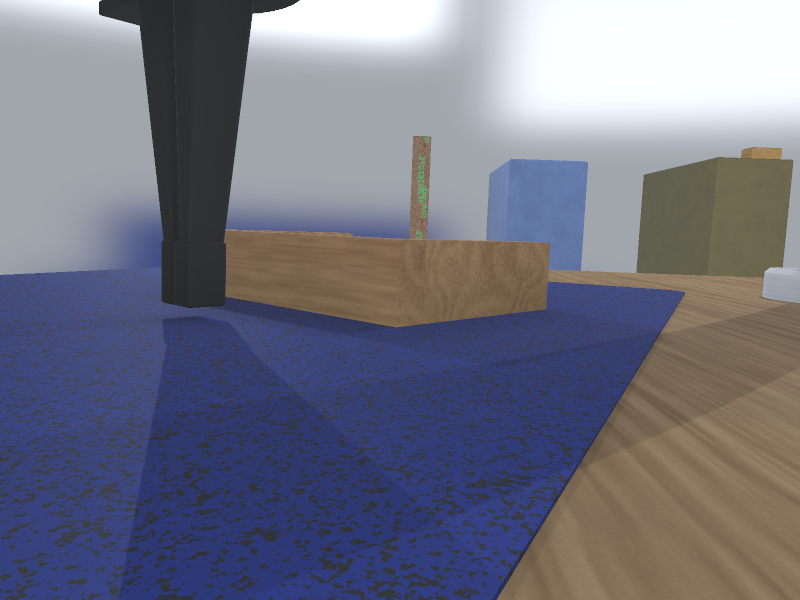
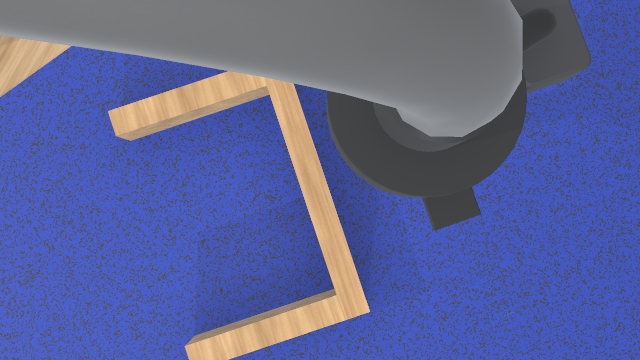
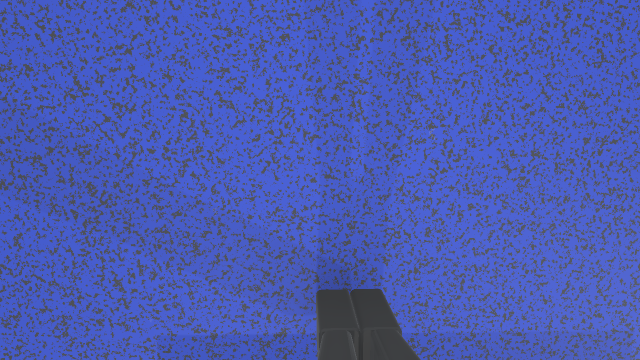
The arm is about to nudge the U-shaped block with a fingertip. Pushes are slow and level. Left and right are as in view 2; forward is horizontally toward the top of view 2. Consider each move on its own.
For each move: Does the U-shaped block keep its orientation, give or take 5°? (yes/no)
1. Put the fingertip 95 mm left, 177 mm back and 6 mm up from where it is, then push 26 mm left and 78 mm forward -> no
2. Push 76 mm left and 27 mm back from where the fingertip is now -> no
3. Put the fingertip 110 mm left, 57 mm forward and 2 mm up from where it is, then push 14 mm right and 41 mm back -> yes
